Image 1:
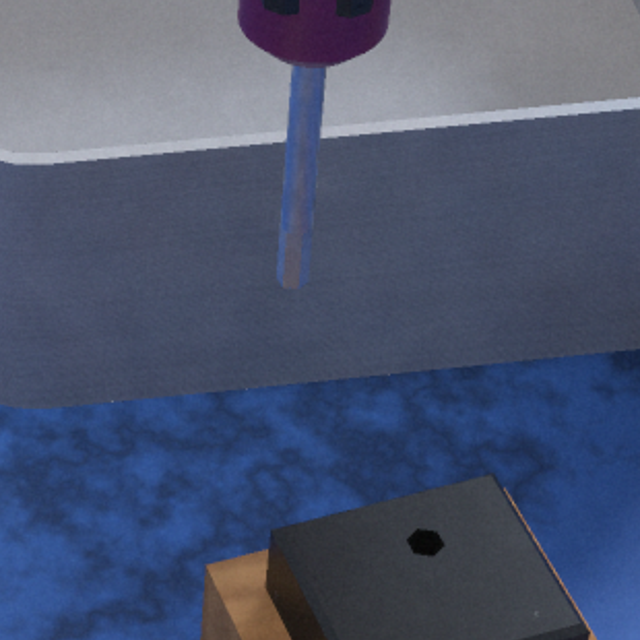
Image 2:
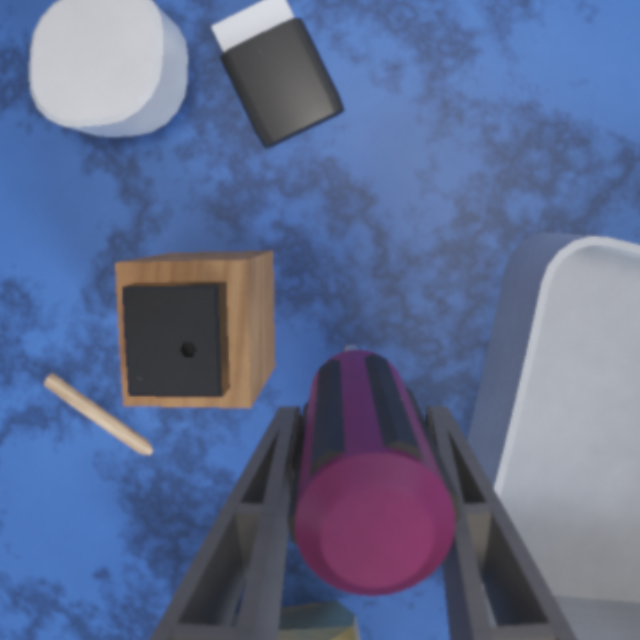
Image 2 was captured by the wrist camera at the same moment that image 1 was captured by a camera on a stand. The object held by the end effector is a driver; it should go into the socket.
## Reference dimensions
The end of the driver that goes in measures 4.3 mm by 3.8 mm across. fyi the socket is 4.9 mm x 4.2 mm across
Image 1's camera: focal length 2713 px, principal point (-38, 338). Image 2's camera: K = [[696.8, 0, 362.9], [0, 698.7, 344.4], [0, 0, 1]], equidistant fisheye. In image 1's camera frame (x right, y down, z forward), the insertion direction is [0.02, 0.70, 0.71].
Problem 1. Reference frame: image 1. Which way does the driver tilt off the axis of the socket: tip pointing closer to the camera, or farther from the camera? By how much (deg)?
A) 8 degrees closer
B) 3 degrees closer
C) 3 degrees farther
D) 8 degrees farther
B
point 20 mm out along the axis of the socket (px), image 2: (168, 364)
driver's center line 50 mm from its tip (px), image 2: (358, 405)
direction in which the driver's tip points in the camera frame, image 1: [0.02, 0.74, 0.68]
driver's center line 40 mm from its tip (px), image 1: (311, 39)
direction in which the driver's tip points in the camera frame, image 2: [-0.04, -0.19, 0.98]
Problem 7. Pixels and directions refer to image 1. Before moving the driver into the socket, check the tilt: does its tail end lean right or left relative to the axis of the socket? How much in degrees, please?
left, 1 degree
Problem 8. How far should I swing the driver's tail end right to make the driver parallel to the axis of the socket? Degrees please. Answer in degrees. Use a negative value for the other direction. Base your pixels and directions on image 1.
1
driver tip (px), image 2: (351, 352)
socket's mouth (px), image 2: (188, 349)
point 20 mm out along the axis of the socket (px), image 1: (442, 433)
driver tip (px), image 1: (292, 280)
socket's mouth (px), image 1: (425, 542)
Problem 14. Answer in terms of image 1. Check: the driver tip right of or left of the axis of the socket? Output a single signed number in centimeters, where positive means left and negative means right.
2.10
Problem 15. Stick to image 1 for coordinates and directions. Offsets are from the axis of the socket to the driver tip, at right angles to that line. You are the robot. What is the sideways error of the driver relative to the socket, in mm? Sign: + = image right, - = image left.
-21.0 mm
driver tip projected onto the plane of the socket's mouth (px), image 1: (289, 307)
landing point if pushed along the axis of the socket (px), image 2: (351, 348)
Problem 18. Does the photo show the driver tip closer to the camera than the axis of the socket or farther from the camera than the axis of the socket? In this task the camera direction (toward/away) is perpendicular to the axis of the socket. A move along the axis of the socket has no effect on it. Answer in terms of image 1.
farther
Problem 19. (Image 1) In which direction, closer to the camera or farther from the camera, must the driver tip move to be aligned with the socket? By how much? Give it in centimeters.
closer, 3.88 cm
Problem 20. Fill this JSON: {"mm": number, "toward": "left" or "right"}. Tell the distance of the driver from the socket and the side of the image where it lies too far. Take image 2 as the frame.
{"mm": 44.1, "toward": "right"}
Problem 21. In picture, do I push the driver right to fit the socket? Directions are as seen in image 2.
No
